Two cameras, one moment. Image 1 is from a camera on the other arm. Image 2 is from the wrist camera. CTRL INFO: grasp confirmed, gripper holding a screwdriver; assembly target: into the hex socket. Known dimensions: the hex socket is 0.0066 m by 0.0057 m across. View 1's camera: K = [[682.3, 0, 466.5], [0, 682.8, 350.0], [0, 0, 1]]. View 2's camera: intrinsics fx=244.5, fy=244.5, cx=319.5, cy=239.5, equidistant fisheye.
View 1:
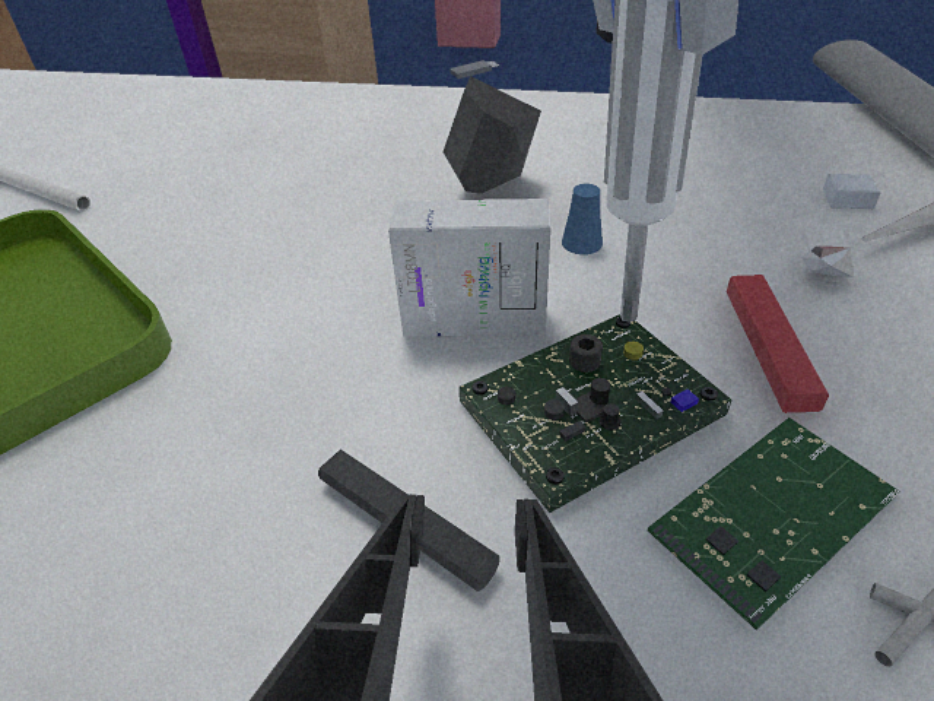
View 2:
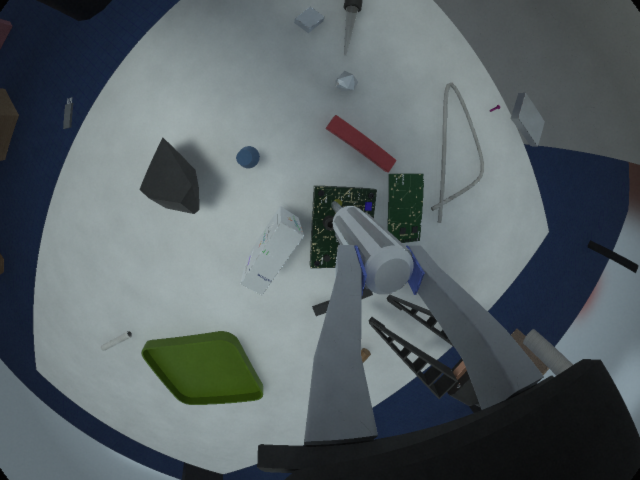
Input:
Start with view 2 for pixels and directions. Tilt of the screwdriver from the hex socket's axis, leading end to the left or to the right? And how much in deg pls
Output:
right, 1°
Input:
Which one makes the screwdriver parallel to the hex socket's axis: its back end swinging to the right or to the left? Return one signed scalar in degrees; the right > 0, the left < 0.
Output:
+1
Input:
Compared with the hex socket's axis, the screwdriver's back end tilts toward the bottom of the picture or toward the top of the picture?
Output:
down
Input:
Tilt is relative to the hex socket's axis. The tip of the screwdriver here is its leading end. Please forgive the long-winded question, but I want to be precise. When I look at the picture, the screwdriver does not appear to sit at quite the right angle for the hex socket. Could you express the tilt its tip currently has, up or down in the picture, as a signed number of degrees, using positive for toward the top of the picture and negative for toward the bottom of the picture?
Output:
+2°
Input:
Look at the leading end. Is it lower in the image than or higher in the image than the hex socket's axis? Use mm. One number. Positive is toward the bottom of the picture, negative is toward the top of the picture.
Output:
-17.6
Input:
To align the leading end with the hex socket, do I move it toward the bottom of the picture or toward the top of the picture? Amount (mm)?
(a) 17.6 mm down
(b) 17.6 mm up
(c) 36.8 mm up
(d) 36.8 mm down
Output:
a
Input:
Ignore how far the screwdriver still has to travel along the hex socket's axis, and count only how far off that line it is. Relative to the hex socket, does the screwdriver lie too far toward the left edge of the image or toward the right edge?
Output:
It lies too far toward the right edge.
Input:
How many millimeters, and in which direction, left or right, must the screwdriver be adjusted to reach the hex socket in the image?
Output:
1.7 mm, left
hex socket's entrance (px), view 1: (586, 344)
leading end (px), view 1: (628, 317)
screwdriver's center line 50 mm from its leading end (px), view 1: (641, 193)
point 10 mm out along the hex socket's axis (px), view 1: (589, 322)
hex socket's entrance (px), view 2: (331, 224)
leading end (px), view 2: (334, 204)
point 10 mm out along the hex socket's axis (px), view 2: (333, 228)
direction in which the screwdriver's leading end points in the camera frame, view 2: [-0.14, -0.37, 0.92]
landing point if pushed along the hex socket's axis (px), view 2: (333, 203)
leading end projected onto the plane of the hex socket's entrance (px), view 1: (627, 326)
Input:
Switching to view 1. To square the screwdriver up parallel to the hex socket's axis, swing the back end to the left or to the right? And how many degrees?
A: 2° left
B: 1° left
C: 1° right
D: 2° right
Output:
D
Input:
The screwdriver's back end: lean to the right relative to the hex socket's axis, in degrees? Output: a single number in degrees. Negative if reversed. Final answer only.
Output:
-2
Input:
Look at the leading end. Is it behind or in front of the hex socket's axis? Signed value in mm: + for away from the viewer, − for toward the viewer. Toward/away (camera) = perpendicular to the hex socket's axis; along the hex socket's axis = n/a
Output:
+11.8
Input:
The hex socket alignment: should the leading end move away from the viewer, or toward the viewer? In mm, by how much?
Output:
toward, 11.8 mm
